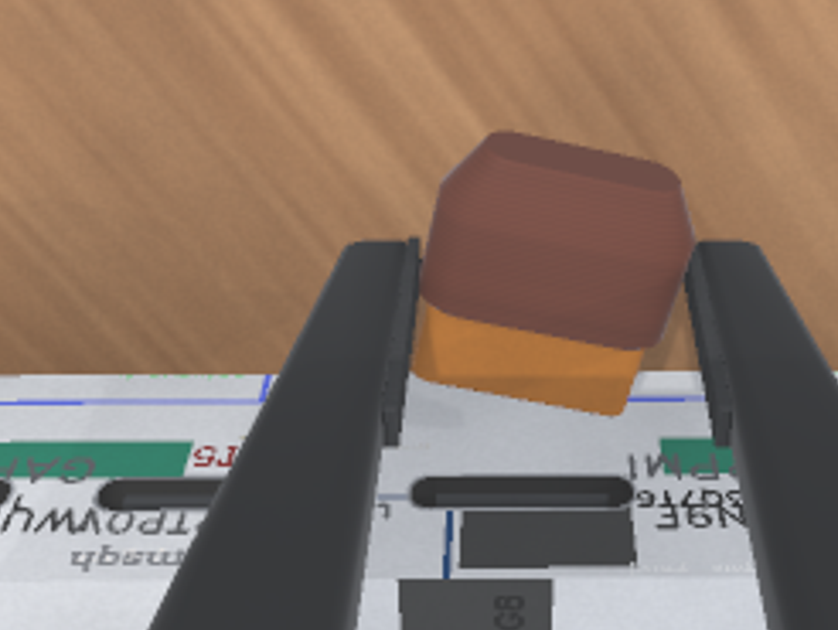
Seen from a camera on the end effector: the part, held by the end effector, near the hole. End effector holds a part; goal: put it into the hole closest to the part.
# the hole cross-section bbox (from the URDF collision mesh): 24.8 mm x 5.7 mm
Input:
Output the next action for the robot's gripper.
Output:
Tilt the part's back end 13° left and 4° away from the camera, pivoting on its leading end. Move the part 5.1 mm toward the camera. Then push it straight in.

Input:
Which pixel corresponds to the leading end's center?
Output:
(518, 386)

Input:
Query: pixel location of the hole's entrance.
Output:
(521, 492)

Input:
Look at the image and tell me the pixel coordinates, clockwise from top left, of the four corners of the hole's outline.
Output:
(411, 477), (631, 475), (635, 507), (408, 508)

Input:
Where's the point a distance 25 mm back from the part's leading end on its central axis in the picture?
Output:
(573, 195)

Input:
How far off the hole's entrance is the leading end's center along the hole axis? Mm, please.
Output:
10.6 mm

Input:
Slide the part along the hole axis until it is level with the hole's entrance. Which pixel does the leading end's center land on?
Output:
(519, 464)
